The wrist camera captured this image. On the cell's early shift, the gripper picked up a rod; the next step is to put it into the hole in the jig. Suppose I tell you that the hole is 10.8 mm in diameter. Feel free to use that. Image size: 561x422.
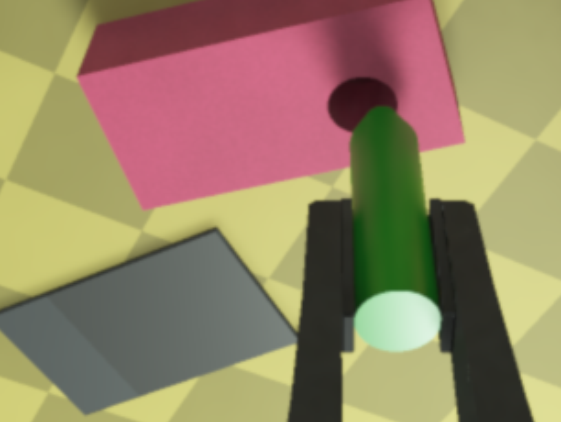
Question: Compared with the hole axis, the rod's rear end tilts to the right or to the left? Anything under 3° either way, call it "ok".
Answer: ok
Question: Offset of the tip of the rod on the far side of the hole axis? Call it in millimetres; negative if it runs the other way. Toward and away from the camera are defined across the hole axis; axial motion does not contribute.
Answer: +3
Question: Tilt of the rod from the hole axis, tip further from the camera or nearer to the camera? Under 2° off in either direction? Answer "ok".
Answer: ok
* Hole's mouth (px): [362, 105]
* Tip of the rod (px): [381, 118]
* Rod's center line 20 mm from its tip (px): [388, 207]
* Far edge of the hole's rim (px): [364, 133]
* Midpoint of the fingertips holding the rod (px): [389, 215]
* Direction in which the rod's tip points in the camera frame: [0.00, -0.53, 0.85]
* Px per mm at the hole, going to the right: 6.6
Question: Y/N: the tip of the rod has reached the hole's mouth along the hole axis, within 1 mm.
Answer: Yes
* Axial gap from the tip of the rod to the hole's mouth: 0 mm
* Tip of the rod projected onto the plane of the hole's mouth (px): [381, 118]
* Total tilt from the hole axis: 1°
